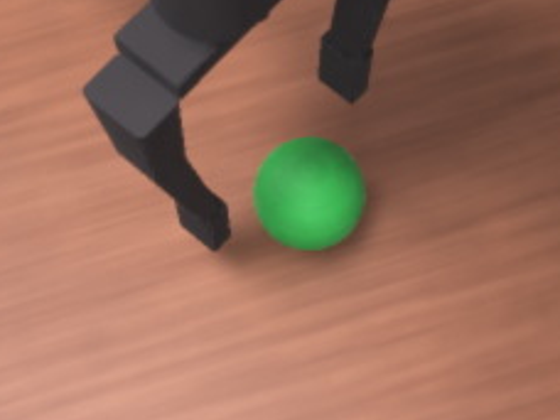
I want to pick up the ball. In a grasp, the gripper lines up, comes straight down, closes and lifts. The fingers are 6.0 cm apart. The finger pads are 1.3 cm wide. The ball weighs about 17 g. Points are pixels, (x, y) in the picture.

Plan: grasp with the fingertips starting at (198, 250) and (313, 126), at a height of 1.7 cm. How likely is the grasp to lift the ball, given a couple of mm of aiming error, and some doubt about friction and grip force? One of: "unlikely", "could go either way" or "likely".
could go either way
